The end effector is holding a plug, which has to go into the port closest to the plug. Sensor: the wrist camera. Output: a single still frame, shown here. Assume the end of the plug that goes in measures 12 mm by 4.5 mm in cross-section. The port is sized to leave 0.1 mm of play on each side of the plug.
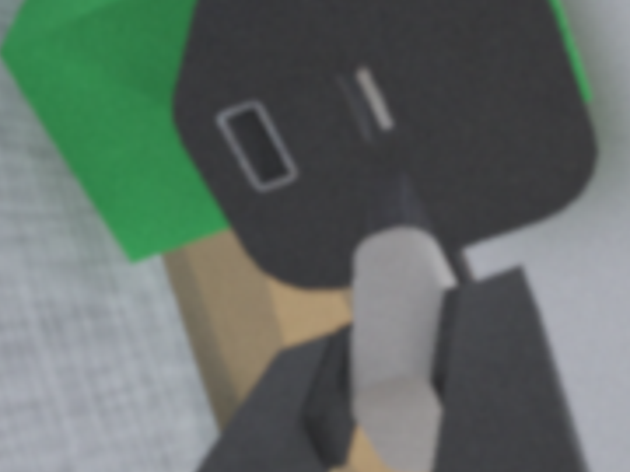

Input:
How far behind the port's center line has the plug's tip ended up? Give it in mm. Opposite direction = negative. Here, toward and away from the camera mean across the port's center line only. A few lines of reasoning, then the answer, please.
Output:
Leading end at (406, 215), port at (369, 105)
Gap along the axis ≈ 27.4 mm
Pushed straight in, it lands at (398, 99)
Its miss has a component of 4.0 px toward the viewer
Scale that way ≈ 6.24 px/mm
Offset = 4.0 / 6.24 = 0.6 mm
Final answer: -0.6

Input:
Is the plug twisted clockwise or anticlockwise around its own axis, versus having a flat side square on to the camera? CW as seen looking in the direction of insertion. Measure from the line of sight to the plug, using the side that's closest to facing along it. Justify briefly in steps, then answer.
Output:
Across its leading end, its midline runs from (389, 220) to (424, 209)
Square to the camera, that would run from (388, 215) to (425, 214)
So it's rolled about 21° anticlockwise
Final answer: anticlockwise

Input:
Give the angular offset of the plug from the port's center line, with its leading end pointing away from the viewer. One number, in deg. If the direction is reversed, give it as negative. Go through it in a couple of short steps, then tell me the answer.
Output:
If it were straight, the plug would be seen about 36° from end-on
It's seen about 35° from end-on
Its tail end leans 36 - 35 = 1° toward the viewer, so its leading end points away from the viewer
Final answer: 1
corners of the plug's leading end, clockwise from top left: (369, 182), (405, 170), (442, 246), (408, 257)
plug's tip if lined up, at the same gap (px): (373, 221)
